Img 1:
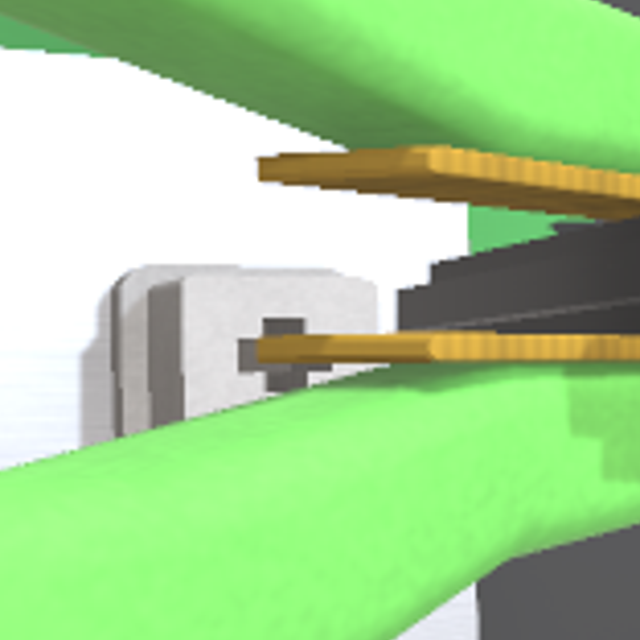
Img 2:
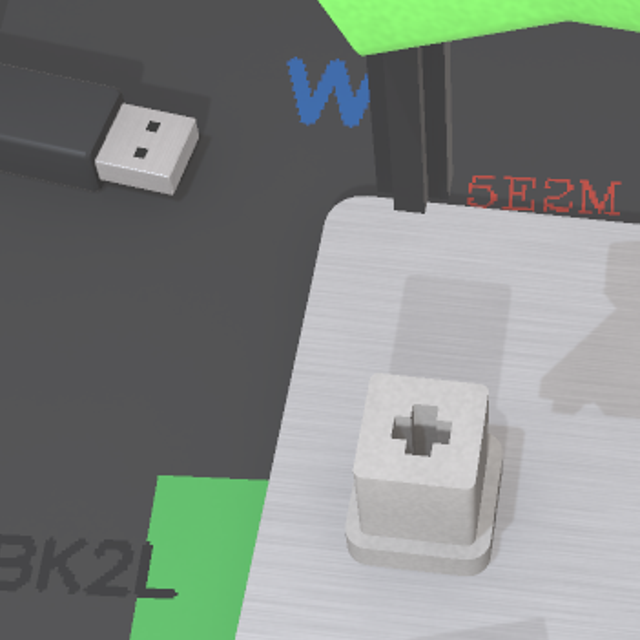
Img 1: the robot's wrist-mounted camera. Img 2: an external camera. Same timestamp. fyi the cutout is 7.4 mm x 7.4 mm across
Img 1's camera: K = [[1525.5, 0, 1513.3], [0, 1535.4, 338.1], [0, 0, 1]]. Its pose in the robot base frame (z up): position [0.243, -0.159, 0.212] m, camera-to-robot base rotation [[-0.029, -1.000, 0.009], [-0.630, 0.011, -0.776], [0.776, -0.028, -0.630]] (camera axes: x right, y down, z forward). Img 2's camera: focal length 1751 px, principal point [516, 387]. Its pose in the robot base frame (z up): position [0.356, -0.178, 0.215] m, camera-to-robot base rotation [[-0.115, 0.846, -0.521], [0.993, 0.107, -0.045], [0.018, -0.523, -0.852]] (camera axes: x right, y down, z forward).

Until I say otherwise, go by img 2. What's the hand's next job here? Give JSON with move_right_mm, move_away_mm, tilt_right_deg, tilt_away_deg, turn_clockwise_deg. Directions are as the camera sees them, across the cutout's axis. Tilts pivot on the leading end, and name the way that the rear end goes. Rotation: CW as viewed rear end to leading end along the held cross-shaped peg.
{"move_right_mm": -0.7, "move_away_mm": 2.3, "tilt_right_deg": 0, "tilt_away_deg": 1, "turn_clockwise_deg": -1}
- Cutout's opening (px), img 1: [285, 354]
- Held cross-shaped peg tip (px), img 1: [452, 311]
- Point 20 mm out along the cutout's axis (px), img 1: [344, 350]
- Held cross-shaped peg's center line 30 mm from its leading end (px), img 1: [611, 286]
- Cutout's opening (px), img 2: [421, 430]
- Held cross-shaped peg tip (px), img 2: [415, 183]
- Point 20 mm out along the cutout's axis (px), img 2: [416, 343]
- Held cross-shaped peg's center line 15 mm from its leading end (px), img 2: [409, 83]
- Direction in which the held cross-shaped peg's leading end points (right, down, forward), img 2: [-0.02, 0.51, 0.86]
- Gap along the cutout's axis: 52.8 mm
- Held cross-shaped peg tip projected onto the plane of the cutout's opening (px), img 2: [428, 445]
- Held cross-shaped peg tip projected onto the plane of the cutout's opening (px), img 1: [270, 333]
